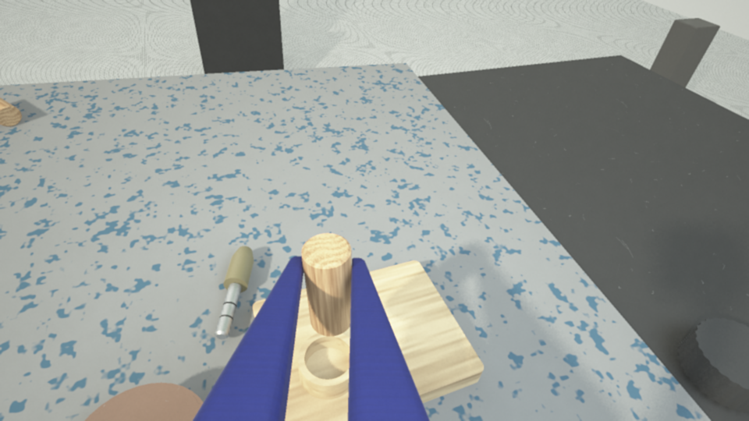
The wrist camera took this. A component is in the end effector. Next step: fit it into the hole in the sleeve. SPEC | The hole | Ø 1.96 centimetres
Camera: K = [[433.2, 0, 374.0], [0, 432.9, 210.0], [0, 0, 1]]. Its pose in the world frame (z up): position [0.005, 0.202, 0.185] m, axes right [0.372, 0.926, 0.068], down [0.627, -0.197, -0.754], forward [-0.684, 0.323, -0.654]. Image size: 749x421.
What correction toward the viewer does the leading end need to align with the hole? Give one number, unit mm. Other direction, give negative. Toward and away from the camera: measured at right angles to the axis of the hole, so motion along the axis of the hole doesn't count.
3.8
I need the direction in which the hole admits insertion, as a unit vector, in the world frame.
[0.00, 0.00, -1.00]
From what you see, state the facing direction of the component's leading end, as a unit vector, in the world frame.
[0.02, 0.04, -1.00]
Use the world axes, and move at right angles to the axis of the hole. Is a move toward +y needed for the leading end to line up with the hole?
No
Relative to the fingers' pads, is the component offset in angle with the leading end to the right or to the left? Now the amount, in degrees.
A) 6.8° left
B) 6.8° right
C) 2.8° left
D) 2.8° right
D
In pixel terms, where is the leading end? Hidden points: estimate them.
(331, 319)
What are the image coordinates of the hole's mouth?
(328, 357)
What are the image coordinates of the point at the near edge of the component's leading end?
(331, 335)
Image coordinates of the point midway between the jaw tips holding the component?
(328, 262)
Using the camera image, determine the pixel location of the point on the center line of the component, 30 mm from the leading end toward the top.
(327, 267)
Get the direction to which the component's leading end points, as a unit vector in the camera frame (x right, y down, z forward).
[-0.02, 0.76, 0.65]
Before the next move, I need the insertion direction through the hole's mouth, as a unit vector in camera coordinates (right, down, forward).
[-0.07, 0.75, 0.65]
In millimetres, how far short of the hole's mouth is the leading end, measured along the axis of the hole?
20.6 mm
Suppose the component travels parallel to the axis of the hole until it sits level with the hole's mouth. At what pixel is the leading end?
(331, 348)
